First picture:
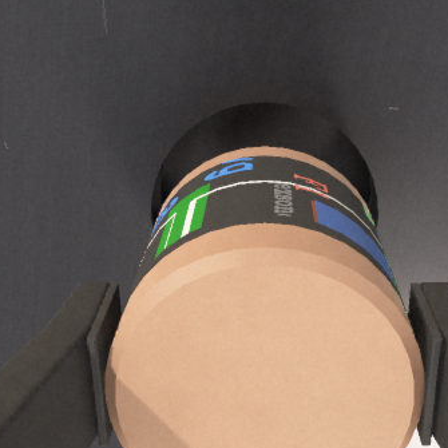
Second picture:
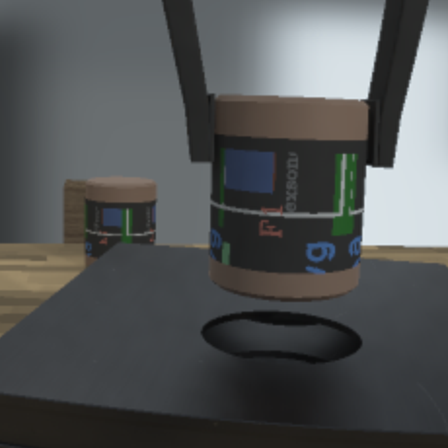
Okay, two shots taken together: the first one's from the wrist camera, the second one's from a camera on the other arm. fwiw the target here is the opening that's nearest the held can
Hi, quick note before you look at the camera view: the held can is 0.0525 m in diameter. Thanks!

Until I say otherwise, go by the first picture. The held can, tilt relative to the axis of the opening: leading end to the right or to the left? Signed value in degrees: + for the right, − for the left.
-1
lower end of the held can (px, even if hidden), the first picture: (264, 256)
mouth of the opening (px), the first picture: (264, 218)
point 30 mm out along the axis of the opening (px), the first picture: (262, 263)
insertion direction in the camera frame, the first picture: [0.01, -0.46, 0.89]
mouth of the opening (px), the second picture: (281, 334)
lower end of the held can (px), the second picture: (283, 282)
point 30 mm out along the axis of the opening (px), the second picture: (287, 251)
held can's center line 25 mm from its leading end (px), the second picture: (287, 211)
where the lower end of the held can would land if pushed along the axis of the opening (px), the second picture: (279, 332)
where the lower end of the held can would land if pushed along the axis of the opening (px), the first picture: (265, 229)
